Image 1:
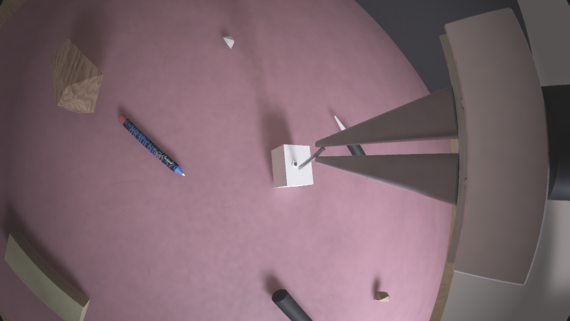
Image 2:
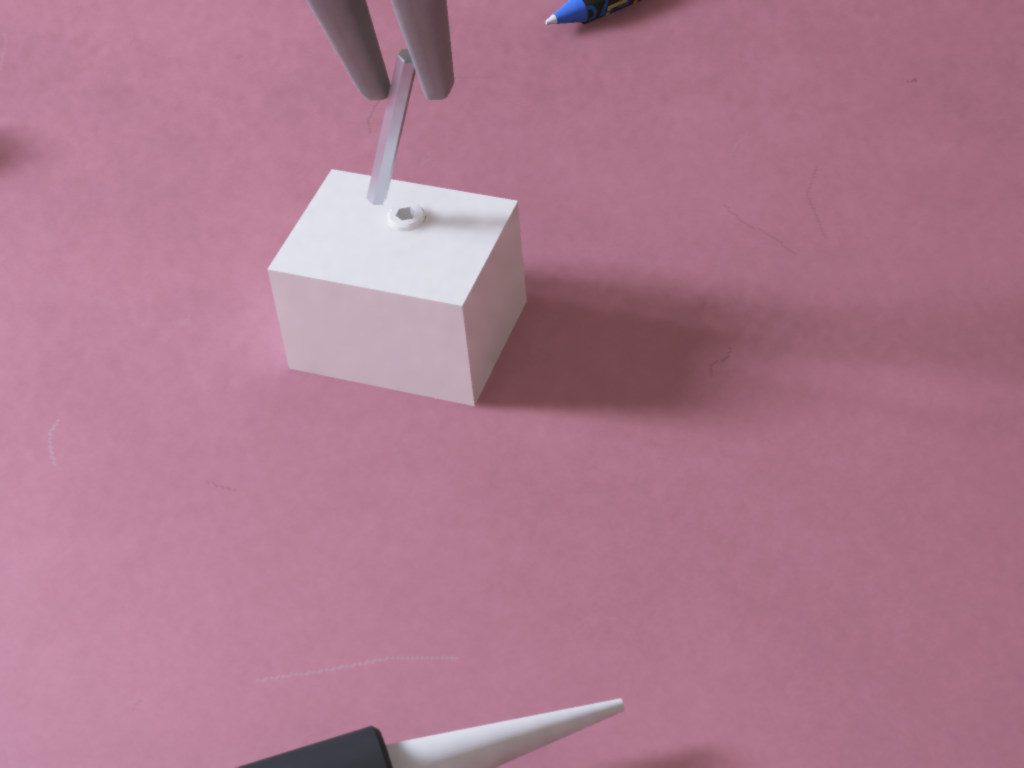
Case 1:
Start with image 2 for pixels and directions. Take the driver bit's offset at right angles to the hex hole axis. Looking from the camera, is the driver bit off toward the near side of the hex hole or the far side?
Far side

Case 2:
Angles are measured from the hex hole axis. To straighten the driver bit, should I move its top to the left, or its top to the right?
Top to the left

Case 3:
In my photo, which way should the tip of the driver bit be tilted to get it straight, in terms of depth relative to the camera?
Toward the camera

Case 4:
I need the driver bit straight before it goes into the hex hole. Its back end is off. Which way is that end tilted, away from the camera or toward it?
Toward the camera.

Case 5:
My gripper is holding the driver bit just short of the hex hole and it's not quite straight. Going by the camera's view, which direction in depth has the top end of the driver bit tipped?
Toward the camera

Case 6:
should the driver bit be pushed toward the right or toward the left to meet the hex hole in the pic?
toward the right

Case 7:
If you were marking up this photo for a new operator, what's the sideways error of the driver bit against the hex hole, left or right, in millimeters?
Left, 5 mm

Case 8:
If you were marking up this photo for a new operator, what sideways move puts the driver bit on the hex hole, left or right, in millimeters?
Right, 5 mm
